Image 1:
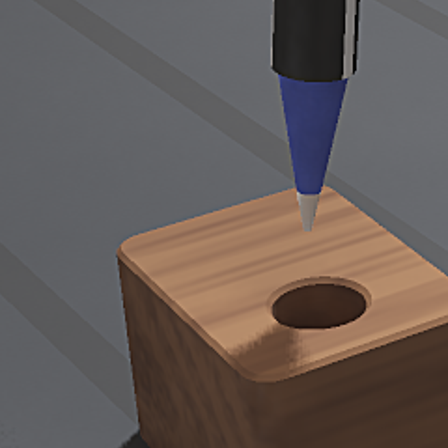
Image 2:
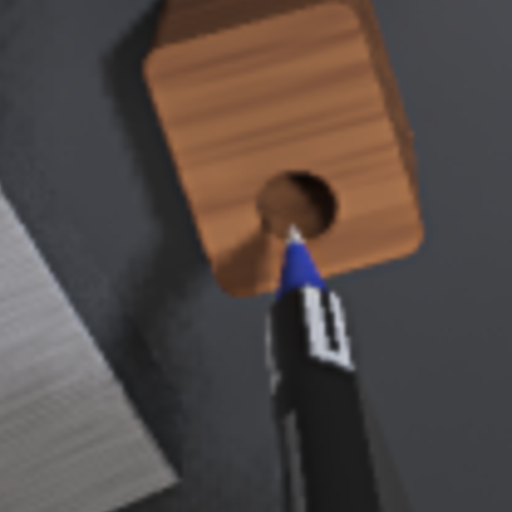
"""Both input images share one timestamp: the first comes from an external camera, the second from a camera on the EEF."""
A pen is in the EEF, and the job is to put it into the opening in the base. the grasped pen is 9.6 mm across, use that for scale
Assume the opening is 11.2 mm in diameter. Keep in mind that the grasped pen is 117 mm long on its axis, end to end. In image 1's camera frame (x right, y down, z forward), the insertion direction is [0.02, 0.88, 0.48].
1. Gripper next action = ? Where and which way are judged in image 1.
Tilt the pen's tail end 6° to the left, pivoting on its leading end. Shift the pen 0.7 mm to the right and 2.0 mm nearer to the camera. Then slide it straight in.

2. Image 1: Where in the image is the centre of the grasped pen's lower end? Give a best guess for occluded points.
(307, 229)

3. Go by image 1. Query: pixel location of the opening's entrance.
(318, 302)

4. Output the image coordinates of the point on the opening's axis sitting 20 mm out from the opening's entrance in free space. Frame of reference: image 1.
(306, 149)

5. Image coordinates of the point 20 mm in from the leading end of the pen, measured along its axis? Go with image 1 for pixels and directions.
(313, 70)

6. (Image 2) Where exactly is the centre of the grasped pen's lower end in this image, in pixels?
(292, 230)

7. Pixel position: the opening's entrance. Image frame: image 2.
(296, 209)

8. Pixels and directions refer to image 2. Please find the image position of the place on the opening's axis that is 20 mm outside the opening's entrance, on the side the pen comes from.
(291, 293)

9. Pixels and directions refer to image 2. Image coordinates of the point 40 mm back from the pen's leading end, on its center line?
(320, 430)

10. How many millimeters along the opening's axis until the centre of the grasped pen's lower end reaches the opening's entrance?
8.7 mm

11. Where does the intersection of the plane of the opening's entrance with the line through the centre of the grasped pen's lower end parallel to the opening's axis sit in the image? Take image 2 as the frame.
(294, 196)

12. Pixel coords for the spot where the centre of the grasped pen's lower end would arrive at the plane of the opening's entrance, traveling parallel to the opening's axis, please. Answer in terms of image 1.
(312, 294)

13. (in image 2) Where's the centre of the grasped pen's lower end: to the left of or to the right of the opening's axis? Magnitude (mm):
Left, 0.4 mm
